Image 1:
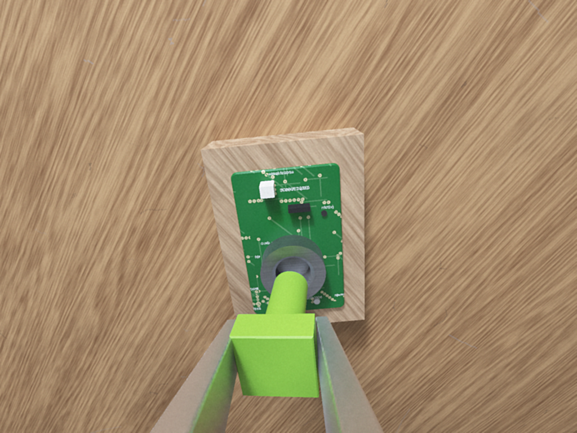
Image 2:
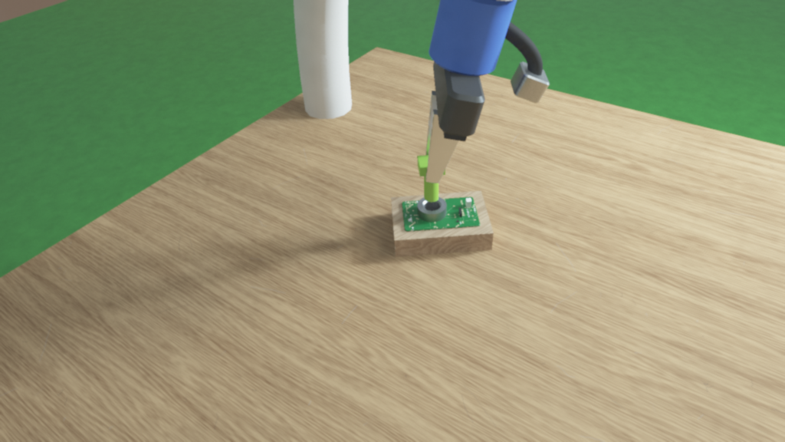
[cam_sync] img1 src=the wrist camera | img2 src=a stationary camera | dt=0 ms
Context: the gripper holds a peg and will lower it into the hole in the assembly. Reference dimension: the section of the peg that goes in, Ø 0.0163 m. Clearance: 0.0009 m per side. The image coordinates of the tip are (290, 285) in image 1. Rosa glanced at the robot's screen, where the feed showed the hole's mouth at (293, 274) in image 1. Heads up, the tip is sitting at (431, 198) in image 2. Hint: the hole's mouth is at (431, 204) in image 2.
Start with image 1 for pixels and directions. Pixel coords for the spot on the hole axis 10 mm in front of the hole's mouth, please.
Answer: (293, 286)
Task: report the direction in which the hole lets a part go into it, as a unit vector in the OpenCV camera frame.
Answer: [-0.02, -0.39, 0.92]
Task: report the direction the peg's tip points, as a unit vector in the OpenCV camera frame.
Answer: [0.10, -0.39, 0.92]
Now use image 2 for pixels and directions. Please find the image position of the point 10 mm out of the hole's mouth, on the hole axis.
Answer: (431, 197)
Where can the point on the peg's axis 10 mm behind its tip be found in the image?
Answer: (431, 190)
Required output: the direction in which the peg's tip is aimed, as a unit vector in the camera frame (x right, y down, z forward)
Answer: [0.04, 0.83, 0.56]
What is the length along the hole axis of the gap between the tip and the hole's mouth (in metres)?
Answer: 0.0087
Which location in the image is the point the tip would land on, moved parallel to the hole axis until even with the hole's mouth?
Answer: (431, 204)
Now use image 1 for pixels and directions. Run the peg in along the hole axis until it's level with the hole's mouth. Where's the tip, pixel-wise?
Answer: (290, 275)
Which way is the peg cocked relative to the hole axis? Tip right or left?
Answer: Right
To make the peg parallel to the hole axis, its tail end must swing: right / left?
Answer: Right
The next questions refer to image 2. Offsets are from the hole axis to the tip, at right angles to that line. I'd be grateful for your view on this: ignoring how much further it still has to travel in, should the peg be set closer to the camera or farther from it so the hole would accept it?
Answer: closer
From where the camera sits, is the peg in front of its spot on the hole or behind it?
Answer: behind
